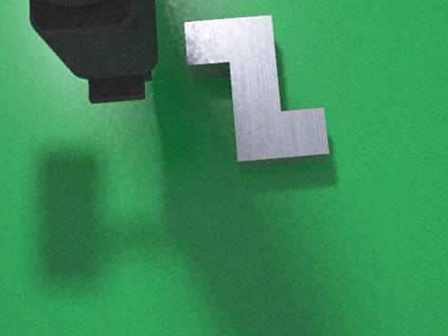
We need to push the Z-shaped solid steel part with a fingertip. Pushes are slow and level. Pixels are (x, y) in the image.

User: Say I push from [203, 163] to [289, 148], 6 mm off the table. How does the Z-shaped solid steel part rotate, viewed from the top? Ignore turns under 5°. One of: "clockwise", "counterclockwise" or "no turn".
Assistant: counterclockwise
